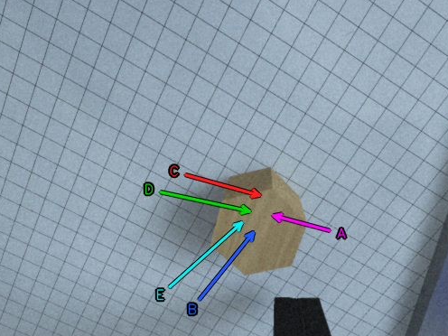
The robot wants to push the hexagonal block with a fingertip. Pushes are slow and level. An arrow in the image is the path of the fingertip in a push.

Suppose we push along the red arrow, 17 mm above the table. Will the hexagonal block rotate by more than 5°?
Yes
